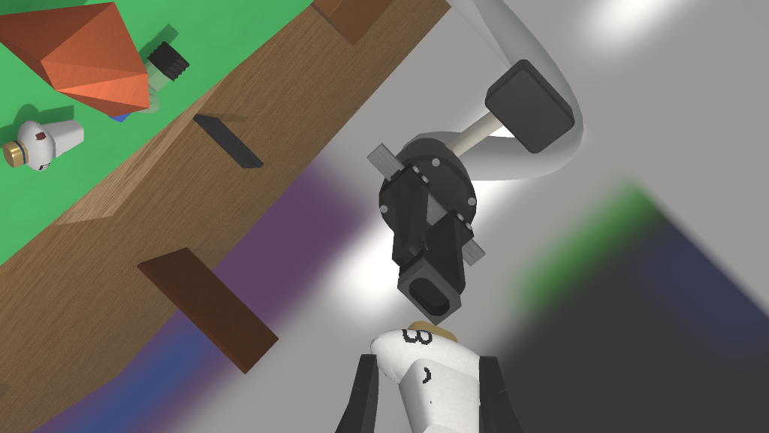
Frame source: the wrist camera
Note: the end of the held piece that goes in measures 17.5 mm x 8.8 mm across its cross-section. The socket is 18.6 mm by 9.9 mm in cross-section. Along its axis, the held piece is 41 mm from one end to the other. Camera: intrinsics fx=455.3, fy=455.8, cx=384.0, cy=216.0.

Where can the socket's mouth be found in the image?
(429, 297)
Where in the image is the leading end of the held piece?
(431, 336)
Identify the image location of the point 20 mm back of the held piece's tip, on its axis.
(438, 381)
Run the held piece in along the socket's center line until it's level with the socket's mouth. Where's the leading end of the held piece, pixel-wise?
(430, 293)
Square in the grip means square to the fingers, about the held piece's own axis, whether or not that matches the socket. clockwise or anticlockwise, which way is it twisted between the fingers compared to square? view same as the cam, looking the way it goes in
clockwise
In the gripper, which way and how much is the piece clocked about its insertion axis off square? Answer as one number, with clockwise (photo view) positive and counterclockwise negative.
29°
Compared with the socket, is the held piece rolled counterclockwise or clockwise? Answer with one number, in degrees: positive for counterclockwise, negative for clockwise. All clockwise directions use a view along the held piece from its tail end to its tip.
19
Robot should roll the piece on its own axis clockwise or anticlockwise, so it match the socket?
clockwise
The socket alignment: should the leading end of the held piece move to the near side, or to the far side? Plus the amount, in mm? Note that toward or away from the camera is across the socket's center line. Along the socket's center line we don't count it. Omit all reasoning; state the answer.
far side, 1.7 mm
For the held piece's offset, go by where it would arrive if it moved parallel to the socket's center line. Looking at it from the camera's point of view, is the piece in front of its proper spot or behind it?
front
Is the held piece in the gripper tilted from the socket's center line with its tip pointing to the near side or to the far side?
near side
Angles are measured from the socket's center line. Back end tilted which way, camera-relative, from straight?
Away from the camera.
